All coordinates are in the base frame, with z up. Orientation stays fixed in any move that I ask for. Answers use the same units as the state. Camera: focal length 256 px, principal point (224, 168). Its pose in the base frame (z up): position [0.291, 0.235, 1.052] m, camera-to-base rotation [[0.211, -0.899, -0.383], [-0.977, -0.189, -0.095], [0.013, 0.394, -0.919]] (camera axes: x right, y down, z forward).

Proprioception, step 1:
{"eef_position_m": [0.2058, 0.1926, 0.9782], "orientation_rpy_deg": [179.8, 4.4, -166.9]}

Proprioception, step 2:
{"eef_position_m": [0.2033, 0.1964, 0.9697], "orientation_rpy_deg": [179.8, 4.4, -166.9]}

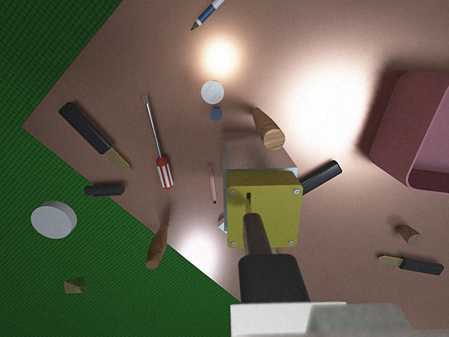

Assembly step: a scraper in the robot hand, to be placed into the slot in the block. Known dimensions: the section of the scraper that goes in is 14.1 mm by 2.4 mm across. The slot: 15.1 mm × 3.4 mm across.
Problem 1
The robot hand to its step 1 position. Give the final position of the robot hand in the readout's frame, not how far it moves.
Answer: [0.2058, 0.1926, 0.9782]

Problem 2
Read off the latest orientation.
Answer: [179.8, 4.4, -166.9]

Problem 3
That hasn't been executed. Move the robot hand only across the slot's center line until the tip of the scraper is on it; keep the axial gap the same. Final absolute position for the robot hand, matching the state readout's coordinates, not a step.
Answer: [0.2050, 0.1948, 0.9697]
